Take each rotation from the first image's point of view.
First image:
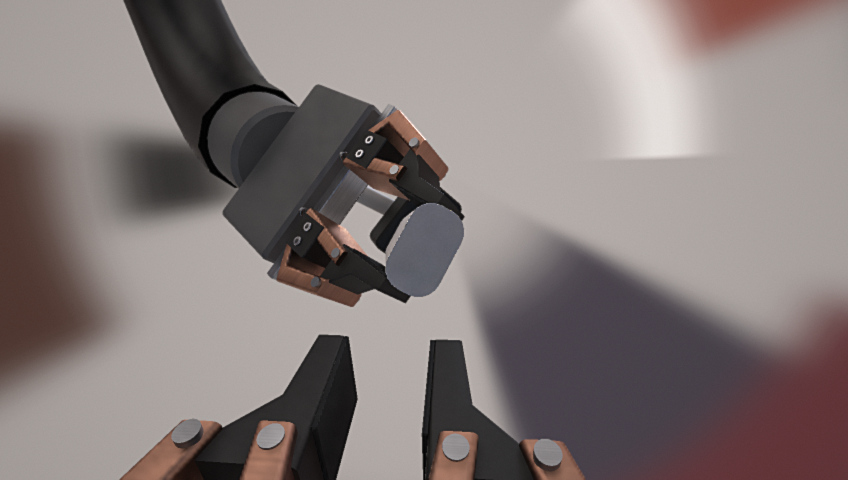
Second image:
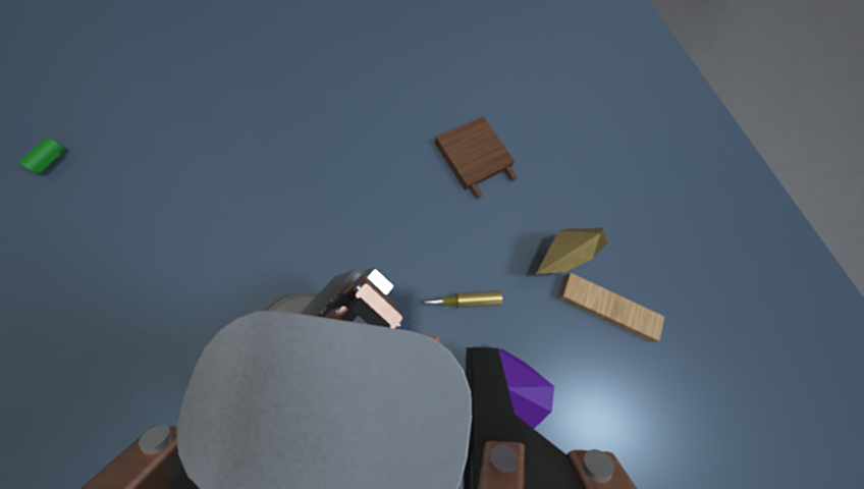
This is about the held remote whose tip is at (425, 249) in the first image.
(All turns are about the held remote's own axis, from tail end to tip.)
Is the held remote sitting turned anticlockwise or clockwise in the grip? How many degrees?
6° anticlockwise
